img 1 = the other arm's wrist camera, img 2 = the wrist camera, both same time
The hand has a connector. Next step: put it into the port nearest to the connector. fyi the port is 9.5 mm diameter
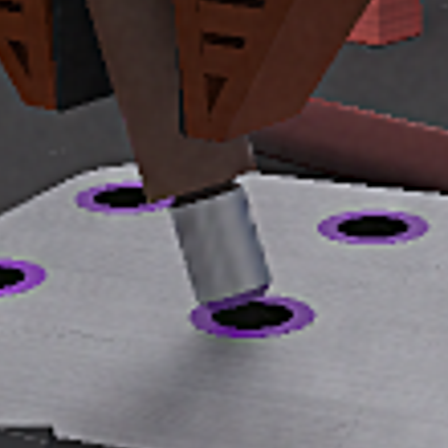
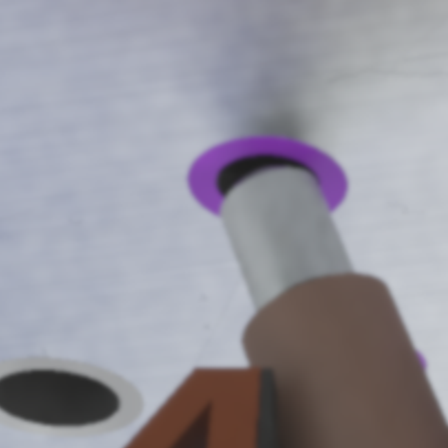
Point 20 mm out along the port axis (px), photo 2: (256, 381)
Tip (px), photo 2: (264, 189)
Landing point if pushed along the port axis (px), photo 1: (238, 321)
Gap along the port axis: 2.3 mm
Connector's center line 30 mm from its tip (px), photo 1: (162, 52)
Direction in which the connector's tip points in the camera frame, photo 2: [-0.35, -0.78, 0.52]
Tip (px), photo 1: (238, 302)
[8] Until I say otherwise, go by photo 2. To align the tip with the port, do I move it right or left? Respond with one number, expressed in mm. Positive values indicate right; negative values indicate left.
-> 0.2
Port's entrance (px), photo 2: (268, 184)
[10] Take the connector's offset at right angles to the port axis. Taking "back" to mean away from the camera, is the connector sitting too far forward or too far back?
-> too far forward
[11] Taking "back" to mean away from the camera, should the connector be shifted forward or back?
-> back
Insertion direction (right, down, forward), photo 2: [0.00, -0.82, 0.57]
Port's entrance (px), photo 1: (252, 315)
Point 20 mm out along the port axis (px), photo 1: (248, 149)
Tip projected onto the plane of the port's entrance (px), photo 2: (266, 168)
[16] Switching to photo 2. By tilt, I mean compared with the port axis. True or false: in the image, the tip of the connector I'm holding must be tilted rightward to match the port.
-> True
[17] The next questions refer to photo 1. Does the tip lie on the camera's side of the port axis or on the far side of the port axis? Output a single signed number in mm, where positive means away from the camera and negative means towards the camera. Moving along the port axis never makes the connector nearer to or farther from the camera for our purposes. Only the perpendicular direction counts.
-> -1.9
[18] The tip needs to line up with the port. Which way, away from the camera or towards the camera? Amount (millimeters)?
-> Away, 1.9 mm
